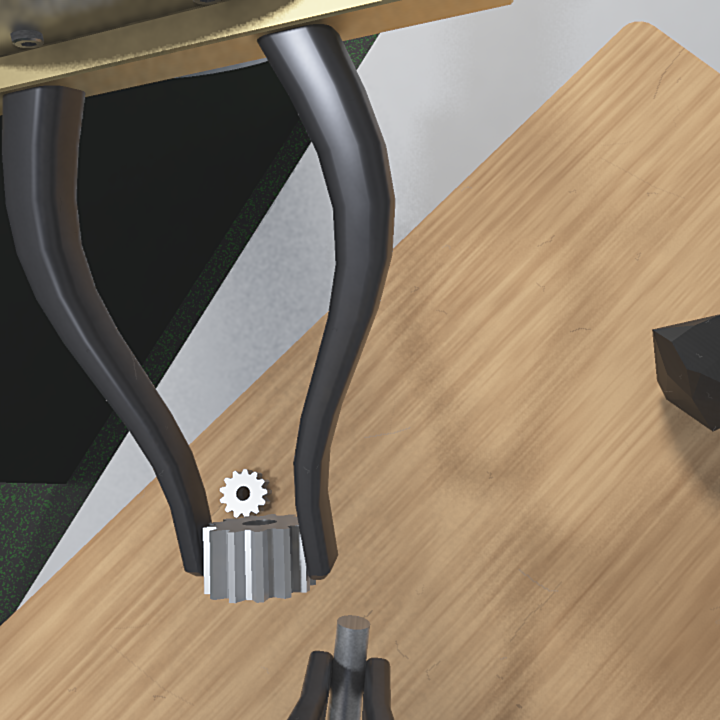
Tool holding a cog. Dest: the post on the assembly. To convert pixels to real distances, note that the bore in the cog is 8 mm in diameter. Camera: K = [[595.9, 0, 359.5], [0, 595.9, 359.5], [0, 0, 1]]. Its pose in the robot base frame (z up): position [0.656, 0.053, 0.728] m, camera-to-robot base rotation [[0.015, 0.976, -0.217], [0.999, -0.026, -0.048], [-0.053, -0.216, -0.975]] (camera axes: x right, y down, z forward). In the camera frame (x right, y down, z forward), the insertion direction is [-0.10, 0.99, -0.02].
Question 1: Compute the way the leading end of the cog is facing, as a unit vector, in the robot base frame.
[0.99, 0.02, -0.11]

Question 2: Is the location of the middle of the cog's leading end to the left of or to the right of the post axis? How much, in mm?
22 mm left

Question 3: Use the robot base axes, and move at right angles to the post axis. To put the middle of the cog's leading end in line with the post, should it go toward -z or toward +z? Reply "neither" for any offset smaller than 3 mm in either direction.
neither

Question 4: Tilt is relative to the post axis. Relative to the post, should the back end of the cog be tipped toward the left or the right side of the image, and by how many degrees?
Toward the right side, 8 degrees

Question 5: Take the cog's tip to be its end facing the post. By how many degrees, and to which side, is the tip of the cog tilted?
8° to the right

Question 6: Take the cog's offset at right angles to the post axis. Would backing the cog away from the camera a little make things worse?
Yes

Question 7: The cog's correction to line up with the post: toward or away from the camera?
Toward

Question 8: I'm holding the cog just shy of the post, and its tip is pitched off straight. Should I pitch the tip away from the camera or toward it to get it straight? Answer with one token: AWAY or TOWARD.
AWAY

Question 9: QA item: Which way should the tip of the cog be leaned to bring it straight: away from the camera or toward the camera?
The tip should be leaned 5° away from the camera.

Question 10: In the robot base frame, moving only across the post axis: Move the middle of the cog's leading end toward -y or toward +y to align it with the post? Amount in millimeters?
21 mm +y
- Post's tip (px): (353, 622)
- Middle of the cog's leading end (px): (261, 586)
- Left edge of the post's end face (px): (337, 620)
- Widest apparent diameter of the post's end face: 33 px
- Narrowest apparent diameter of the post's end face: 14 px
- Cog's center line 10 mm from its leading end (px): (260, 541)
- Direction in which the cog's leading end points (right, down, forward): [0.04, 0.99, -0.11]
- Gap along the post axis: 5 mm
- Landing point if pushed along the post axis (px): (258, 610)
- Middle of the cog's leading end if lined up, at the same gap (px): (356, 598)
